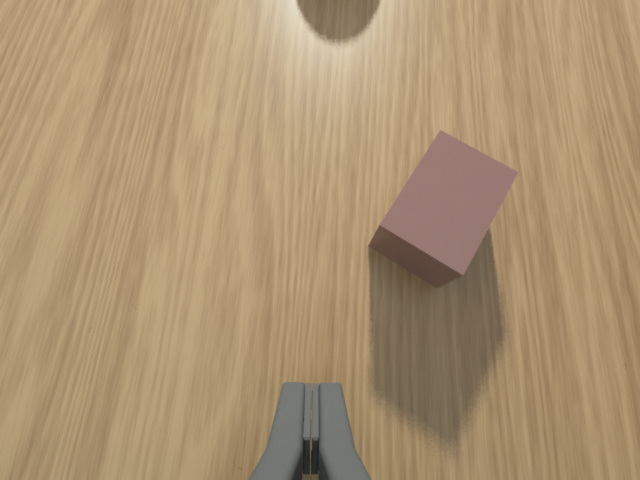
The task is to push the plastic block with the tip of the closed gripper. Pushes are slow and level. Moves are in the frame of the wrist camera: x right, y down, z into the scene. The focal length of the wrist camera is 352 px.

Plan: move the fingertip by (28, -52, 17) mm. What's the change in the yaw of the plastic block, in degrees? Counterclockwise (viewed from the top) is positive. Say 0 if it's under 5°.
-14

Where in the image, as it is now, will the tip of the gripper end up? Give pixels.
(393, 228)

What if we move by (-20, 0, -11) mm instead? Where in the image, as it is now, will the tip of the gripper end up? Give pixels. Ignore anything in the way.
(237, 417)
